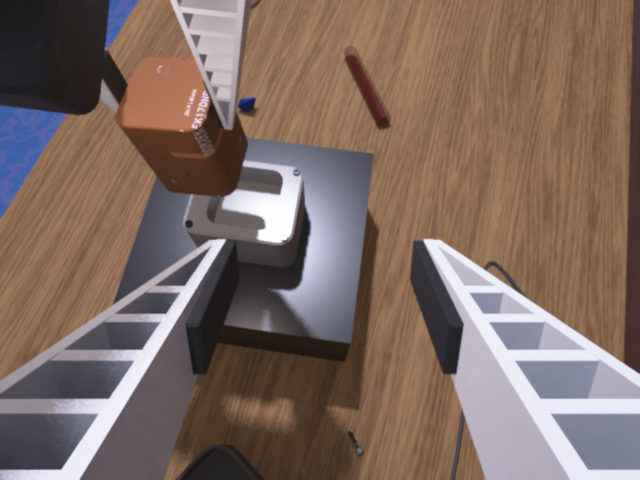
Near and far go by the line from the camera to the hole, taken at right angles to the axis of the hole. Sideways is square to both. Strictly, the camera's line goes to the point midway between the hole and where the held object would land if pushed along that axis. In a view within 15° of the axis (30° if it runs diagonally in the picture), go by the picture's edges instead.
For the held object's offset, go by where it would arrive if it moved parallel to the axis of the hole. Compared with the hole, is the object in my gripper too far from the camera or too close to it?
It's too far from the camera.
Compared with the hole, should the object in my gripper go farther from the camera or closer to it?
It should go closer to the camera.
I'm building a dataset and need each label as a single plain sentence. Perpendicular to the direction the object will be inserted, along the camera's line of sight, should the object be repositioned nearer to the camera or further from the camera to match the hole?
It should be repositioned nearer to the camera.
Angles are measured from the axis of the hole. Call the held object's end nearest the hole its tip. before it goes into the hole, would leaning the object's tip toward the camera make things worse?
yes
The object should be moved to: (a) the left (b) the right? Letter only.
b
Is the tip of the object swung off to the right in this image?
Yes.
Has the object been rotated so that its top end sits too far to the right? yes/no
no
